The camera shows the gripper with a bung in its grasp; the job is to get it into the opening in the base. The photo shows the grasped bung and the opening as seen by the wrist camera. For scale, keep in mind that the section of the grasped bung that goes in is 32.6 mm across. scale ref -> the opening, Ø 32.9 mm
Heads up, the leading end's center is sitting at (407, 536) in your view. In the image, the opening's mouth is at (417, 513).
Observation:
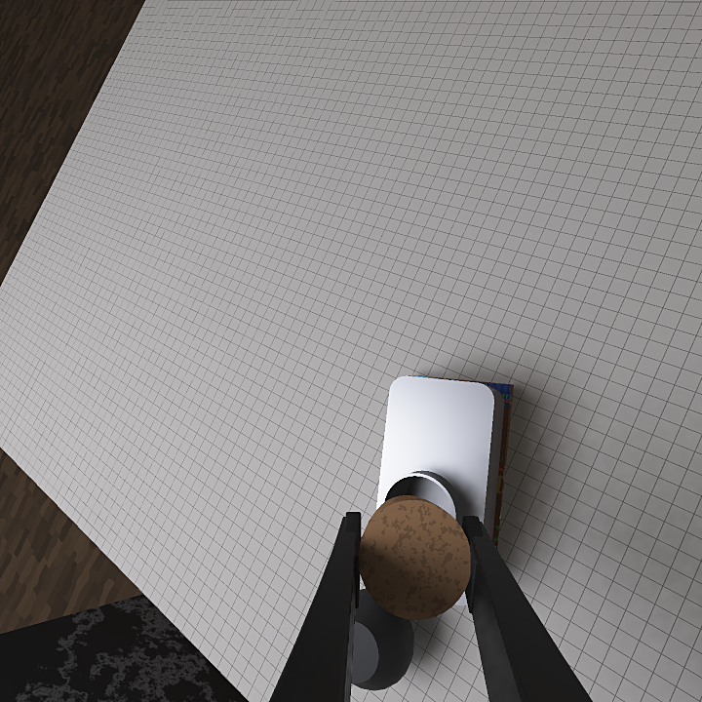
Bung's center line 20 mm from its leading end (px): (411, 549)
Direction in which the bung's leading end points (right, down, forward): [0.05, 0.18, 0.98]
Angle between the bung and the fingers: 29°
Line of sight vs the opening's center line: 20°
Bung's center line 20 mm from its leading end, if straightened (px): (388, 549)
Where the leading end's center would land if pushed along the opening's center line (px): (435, 517)

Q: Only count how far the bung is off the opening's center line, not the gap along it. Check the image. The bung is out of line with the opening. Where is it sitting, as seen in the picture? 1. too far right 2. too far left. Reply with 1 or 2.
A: 1

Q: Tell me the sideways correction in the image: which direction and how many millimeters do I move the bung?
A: Left, 8.3 mm

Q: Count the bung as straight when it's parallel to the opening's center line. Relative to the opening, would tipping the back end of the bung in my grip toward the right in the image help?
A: No

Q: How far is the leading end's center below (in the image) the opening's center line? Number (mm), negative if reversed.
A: 1.2

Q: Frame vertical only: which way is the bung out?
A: Toward the bottom

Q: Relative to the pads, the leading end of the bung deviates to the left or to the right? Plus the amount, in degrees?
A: 0°
